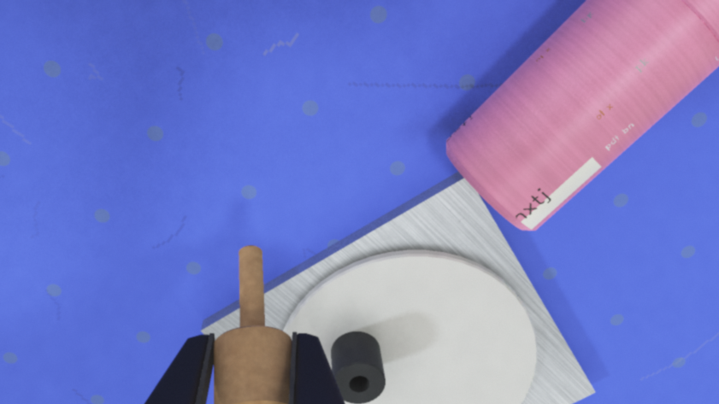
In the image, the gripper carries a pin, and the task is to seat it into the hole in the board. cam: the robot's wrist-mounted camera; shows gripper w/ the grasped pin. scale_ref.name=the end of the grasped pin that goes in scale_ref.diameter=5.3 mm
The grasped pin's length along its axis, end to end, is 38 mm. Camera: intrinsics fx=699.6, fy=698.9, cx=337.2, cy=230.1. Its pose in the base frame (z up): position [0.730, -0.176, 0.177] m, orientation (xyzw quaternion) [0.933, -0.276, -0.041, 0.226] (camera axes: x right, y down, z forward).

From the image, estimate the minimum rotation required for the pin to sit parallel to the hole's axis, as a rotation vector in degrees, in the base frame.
[-27, 14, 0]
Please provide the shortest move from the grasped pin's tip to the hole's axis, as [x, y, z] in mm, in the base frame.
[-4.0, -55.6, 0.0]
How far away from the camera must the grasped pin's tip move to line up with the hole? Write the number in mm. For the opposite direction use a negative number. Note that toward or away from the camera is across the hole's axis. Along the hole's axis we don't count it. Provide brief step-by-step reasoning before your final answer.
Tip at (250, 250), hole at (359, 384)
Gap along the axis ≈ 12.8 mm
Pushed straight in, it lands at (253, 225)
Its miss has a component of 161.0 px towards the camera
Scale that way ≈ 3.27 px/mm
Offset = 161.0 / 3.27 = 49.2 mm
Answer: 49.2
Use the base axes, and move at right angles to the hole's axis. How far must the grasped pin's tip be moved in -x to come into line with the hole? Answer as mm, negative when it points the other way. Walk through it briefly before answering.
Move right ≈ 26.1 mm, along [0.85, -0.53, 0.00]
Move away from the camera ≈ 49.3 mm, along [-0.53, -0.85, 0.00]
x: 26.1 × 0.85 + 49.3 × -0.53 = -3.9 mm
Answer: 3.9
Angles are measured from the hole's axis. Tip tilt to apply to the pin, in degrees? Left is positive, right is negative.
-3°
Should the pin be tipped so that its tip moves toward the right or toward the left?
Its tip should move toward the right.
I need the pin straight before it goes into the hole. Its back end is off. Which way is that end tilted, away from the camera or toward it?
Away from the camera.
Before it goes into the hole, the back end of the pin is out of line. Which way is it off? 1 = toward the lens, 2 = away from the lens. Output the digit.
2
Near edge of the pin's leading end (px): (249, 245)
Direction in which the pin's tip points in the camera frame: [-0.09, -0.84, 0.54]
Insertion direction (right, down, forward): [-0.05, -0.45, 0.89]
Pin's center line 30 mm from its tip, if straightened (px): (240, 325)
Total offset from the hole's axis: 55.8 mm
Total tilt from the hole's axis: 31 degrees
